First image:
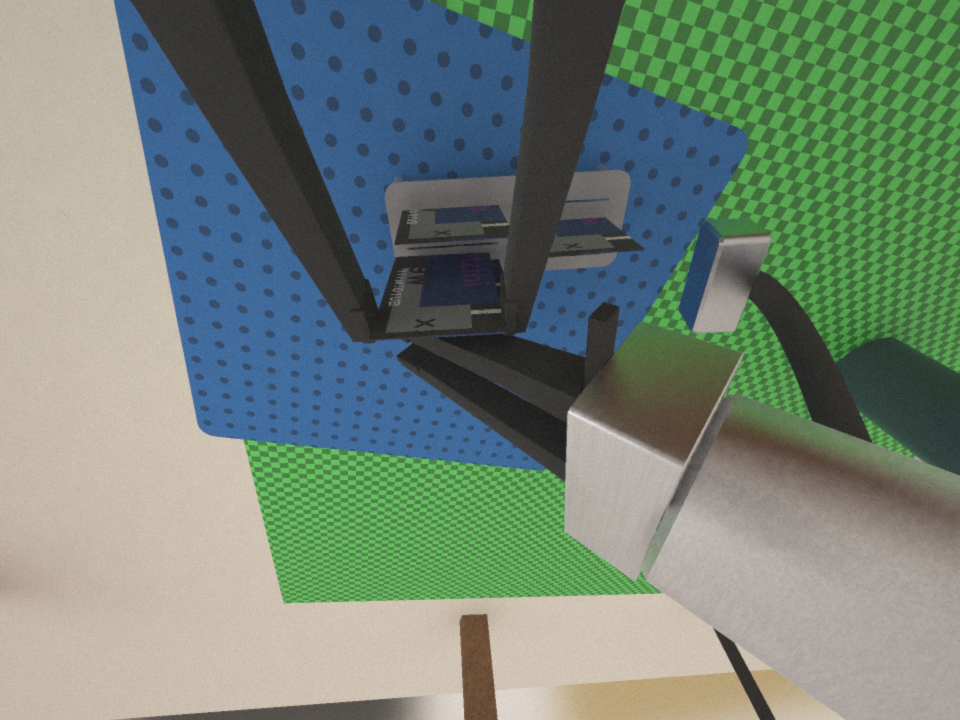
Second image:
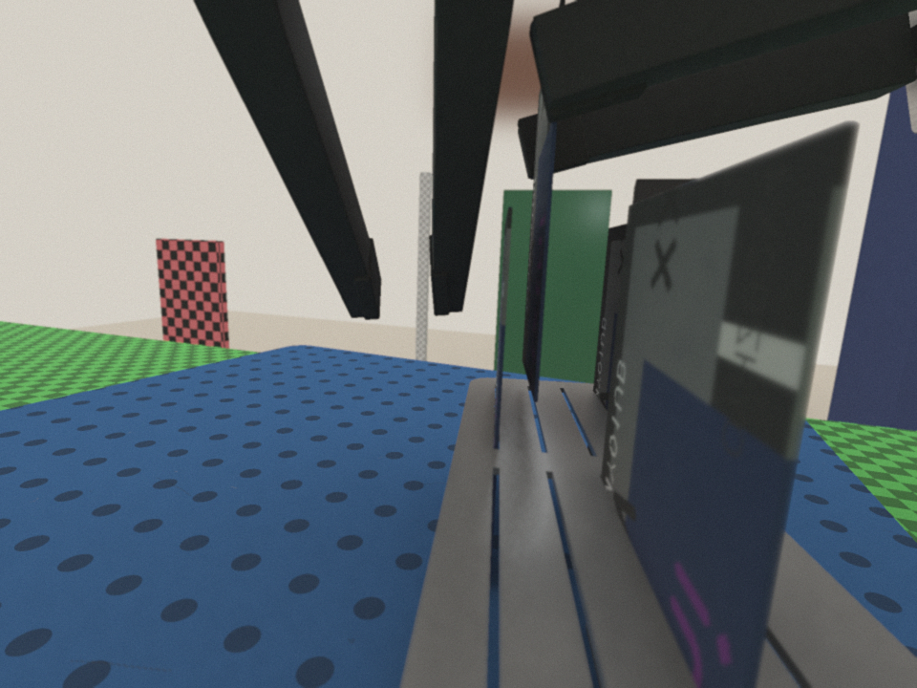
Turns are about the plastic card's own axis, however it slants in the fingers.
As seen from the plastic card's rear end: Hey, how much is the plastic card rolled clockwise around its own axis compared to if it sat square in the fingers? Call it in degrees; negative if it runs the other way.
0

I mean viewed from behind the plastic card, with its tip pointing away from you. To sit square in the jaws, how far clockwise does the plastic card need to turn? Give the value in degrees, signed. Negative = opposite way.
0

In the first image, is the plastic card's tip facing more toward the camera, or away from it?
Away
